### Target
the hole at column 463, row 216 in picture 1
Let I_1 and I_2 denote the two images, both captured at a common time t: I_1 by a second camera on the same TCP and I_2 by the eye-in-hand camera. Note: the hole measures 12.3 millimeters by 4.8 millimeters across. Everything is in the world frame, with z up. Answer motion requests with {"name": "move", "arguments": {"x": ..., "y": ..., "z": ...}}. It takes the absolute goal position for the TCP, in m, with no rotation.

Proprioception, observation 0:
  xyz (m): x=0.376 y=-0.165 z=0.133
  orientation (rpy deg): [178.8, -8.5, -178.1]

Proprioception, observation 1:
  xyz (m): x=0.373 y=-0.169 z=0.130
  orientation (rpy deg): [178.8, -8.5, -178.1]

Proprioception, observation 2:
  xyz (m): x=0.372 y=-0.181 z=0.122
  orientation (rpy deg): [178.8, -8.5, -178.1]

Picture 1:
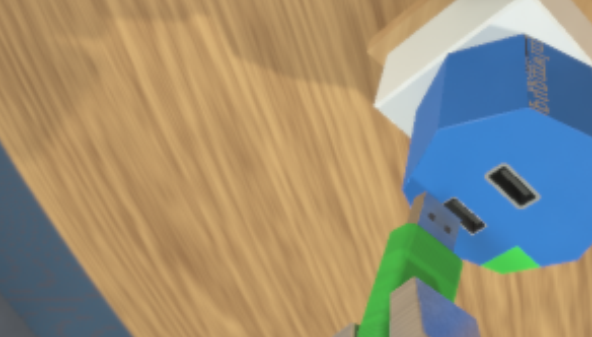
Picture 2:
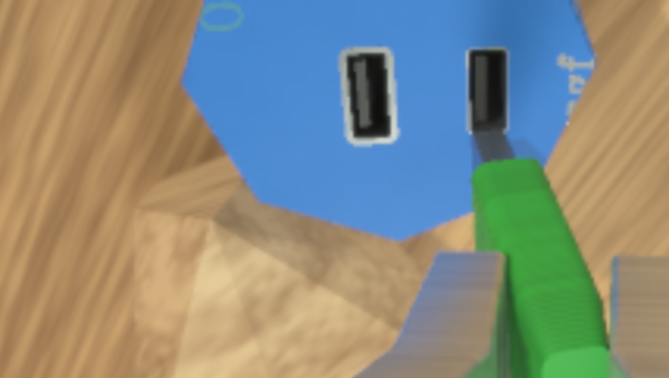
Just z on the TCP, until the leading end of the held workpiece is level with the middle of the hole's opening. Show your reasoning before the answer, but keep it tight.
Now at x=0.372 y=-0.181 z=0.122
Move by x=0.000 y=0.000 z=-0.005
x: 0.372 + 0.000 = 0.372
y: -0.181 + 0.000 = -0.181
z: 0.122 - 0.005 = 0.117
Final answer: {"name": "move", "arguments": {"x": 0.372, "y": -0.181, "z": 0.117}}
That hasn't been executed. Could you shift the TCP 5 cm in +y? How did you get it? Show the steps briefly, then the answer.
Now at x=0.372 y=-0.181 z=0.122
Move by x=0.000 y=0.050 z=0.000
x: 0.372 + 0.000 = 0.372
y: -0.181 + 0.050 = -0.131
z: 0.122 + 0.000 = 0.122
Final answer: {"name": "move", "arguments": {"x": 0.372, "y": -0.131, "z": 0.122}}
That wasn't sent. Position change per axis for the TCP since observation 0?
x=-0.004 y=-0.016 z=-0.011
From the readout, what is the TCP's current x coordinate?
0.372 m
